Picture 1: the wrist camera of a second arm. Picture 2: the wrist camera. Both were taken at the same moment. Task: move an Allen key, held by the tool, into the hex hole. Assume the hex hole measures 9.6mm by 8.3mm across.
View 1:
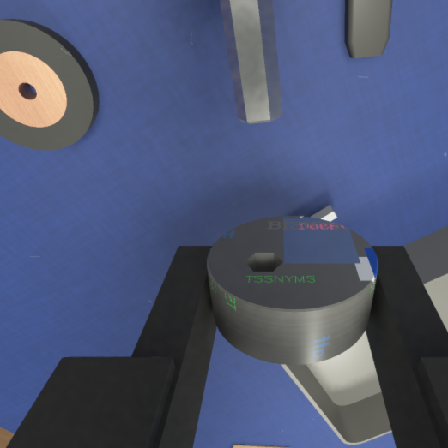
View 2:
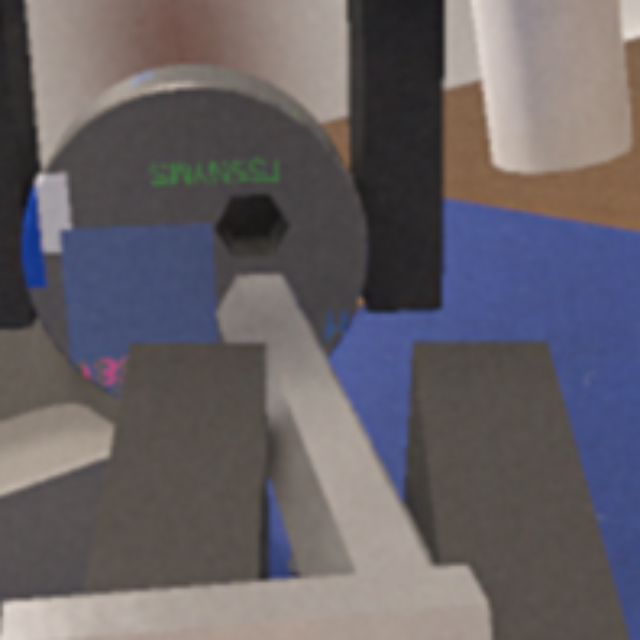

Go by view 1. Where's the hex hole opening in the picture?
[263, 261]

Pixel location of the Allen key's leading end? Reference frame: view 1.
[260, 119]

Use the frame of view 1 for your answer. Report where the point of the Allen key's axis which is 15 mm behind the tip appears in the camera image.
[249, 29]

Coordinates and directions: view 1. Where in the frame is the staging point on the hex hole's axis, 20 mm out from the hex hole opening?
[261, 186]

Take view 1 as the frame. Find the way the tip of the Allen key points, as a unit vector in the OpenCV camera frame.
[0.10, 0.84, 0.54]

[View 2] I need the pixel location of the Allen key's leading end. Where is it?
[258, 309]

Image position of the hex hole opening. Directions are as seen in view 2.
[252, 227]

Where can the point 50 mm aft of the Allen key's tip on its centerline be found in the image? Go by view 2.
[353, 535]

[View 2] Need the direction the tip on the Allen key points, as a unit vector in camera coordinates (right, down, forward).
[-0.16, -0.36, 0.92]

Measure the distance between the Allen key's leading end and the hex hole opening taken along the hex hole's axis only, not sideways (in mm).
34.1 mm

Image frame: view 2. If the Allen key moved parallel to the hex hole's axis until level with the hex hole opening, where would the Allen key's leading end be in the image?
[250, 226]

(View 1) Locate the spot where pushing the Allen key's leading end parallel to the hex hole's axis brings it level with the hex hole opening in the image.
[264, 261]

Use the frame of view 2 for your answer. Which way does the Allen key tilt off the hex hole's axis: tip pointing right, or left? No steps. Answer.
Left

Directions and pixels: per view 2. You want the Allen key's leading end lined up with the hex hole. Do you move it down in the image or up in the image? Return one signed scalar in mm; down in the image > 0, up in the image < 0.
+0.1

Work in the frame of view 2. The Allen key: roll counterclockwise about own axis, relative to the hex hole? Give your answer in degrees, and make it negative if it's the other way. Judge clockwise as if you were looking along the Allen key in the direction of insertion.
-1
